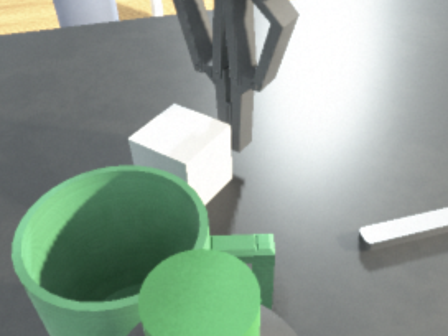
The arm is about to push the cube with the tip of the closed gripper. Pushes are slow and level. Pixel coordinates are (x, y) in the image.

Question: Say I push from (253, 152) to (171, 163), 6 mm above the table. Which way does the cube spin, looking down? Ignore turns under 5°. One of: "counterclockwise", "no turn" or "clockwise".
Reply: counterclockwise
